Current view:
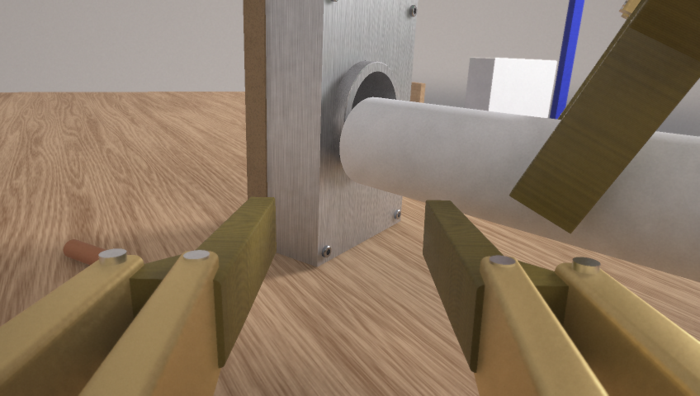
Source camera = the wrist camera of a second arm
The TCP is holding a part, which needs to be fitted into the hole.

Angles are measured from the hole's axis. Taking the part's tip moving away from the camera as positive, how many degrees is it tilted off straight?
10°
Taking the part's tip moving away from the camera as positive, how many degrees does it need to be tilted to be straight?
-10°
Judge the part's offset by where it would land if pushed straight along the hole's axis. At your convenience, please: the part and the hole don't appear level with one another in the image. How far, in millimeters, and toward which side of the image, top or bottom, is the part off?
Toward the bottom, 10.1 mm
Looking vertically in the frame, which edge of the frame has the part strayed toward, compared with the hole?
The bottom edge
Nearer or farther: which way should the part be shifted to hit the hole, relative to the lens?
Farther
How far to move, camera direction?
12.7 mm away from the camera.
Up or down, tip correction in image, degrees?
Down 2°
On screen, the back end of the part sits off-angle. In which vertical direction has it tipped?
Down
